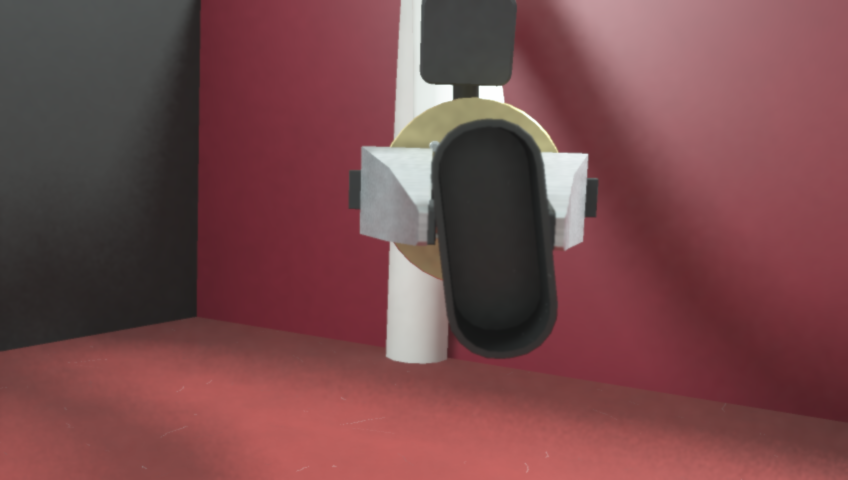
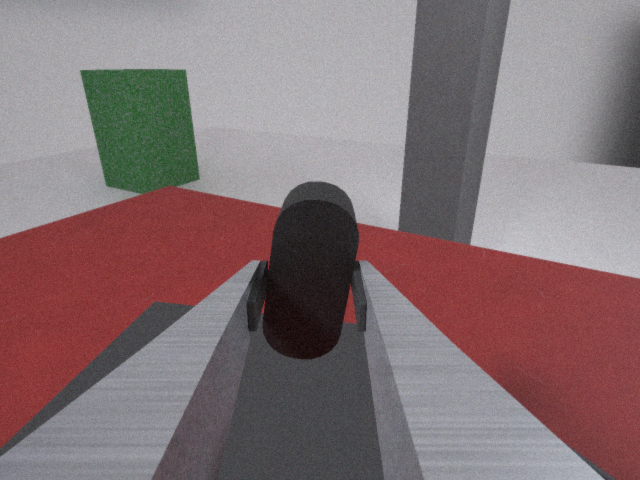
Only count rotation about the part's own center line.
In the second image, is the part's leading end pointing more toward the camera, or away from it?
away

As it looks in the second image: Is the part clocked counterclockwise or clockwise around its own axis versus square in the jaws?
clockwise

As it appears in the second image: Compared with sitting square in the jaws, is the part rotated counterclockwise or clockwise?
clockwise
